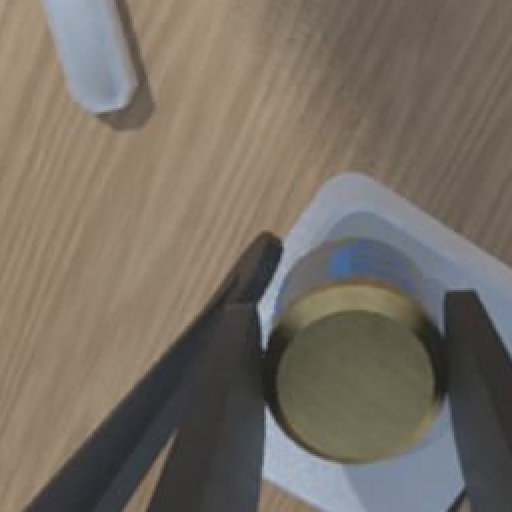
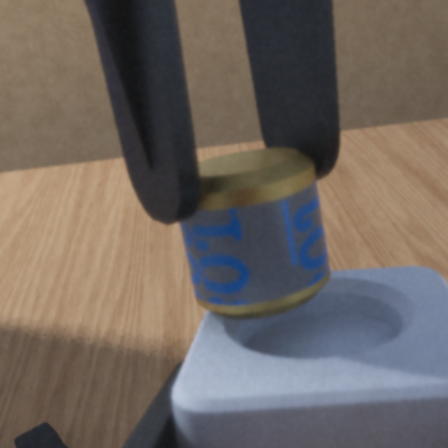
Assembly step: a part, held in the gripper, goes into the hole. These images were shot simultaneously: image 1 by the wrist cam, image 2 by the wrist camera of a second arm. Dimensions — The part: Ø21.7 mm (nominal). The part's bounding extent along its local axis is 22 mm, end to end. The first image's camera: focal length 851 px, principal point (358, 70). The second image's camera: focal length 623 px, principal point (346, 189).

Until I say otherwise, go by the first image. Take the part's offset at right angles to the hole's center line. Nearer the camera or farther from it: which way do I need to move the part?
Farther from it.

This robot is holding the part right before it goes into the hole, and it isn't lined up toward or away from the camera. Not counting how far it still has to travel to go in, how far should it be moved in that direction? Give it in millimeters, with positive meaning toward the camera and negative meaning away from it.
-9.9 mm

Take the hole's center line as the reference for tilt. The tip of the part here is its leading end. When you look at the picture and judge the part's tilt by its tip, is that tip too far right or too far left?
The tip is too far right.

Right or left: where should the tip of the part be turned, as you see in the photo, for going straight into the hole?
left

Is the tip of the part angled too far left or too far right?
Too far right

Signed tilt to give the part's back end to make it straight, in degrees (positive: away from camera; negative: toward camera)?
+3°

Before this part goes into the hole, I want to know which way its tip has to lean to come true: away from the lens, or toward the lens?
Toward the lens

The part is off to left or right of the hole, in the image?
Left
